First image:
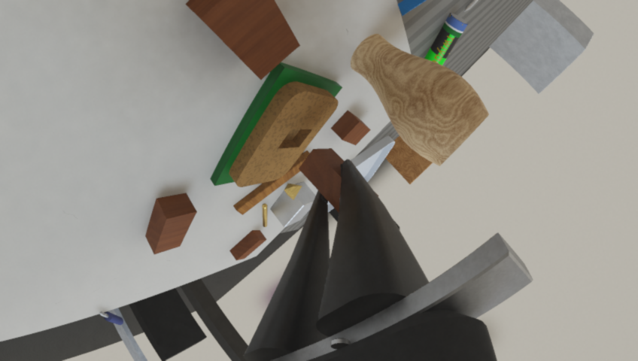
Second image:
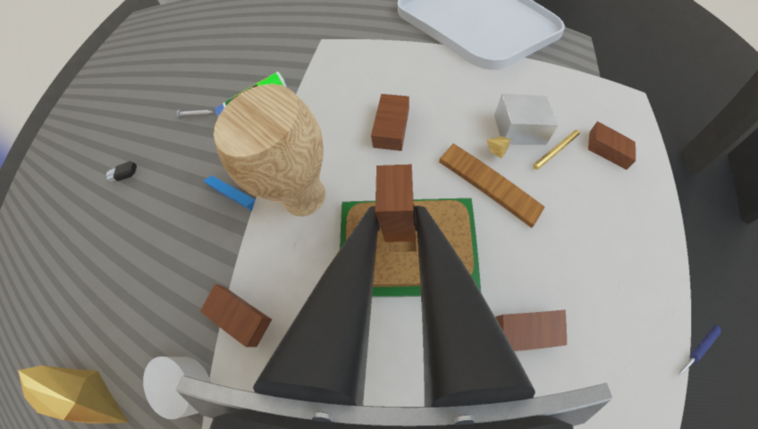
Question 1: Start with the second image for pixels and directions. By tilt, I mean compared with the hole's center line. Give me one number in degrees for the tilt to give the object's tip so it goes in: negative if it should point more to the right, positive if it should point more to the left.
+2.6°
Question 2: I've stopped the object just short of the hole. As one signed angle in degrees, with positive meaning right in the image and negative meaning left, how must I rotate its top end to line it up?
2.6°
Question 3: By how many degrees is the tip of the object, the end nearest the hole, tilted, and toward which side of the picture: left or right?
2.6° to the right
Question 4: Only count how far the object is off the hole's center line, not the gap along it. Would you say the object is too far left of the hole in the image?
Yes
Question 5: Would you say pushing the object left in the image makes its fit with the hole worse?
Yes
